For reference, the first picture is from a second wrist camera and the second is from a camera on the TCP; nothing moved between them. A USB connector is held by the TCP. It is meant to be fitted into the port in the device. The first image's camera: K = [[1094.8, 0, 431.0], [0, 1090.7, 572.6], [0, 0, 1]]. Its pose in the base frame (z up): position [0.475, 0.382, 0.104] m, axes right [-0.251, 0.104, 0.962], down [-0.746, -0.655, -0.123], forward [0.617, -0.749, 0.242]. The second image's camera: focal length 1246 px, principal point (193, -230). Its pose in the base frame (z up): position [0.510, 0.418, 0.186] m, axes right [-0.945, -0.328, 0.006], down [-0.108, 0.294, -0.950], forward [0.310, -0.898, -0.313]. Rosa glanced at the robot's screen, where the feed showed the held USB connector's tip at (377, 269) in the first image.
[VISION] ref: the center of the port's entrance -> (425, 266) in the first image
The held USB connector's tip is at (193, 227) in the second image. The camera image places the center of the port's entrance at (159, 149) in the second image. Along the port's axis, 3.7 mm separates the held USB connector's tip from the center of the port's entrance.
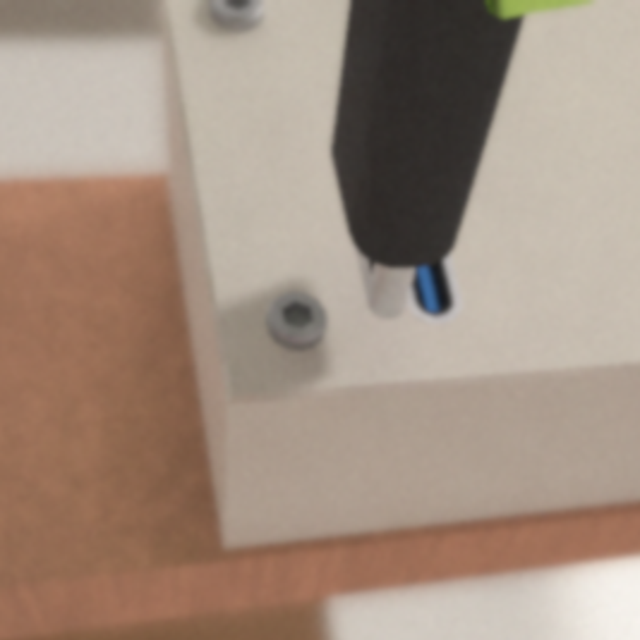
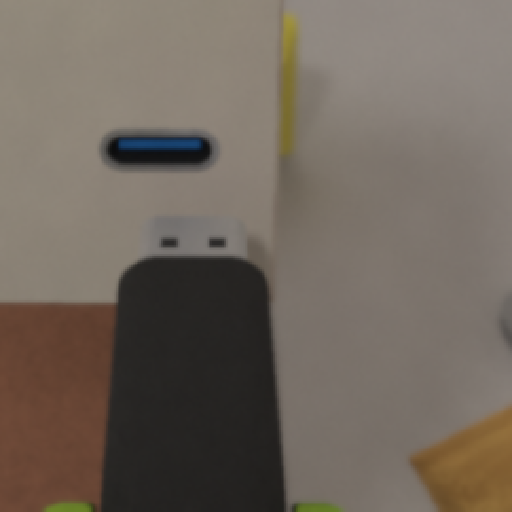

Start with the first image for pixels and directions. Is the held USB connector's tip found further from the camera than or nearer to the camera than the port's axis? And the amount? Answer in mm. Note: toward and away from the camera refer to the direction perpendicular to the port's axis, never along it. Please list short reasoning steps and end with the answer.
The first image: tip at (377, 269), port at (425, 266)
The second image: tip at (193, 227), port at (159, 149)
Let g be the gap along the axis, d the offset away from the first image's camera, and s the offset to the right in the first image
s ≈ -3.2 mm
In the first image it looks -1.1 mm out along the axis: 0.63 g + 0.78 d + 0.02 s = -1.1
In the second image it looks 5.8 mm out along the axis: 0.58 g - 0.29 d - 0.77 s = 5.8
Solving: g = 3.6 mm, d = -4.3 mm
So: Nearer, 4.3 mm
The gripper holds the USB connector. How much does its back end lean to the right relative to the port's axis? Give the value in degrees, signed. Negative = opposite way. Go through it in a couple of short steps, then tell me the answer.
Tip at (377, 269)
20 mm back along its center line: (429, 22)
If it were straight, that would be at (431, 22)
The difference has a component of 1.9 px to the left
At about 19.98 px/mm, that's 1.9 / 19.98 = 0.1 mm
Its back end leans asin(0.1 / 20) = 0° that way
So: 0
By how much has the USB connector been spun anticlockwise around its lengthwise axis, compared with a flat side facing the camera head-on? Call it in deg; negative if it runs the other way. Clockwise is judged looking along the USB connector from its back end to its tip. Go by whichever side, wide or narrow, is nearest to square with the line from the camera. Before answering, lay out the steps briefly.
Across its tip, its midline runs from (359, 270) to (395, 268)
Square to the camera, that would run from (359, 265) to (395, 274)
So it's rolled about 21° anticlockwise
So: 21
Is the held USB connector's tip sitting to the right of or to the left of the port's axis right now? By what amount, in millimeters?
Left, 3.2 mm
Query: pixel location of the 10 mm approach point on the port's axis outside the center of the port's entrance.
(453, 168)
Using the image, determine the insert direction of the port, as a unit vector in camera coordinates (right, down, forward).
[-0.18, 0.37, 0.91]
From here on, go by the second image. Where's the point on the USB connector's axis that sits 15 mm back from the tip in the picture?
(193, 374)
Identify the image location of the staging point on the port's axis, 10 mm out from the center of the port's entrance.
(156, 231)
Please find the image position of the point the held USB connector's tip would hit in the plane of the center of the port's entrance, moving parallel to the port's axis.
(193, 198)
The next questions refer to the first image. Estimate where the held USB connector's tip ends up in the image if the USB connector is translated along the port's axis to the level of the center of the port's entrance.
(370, 302)
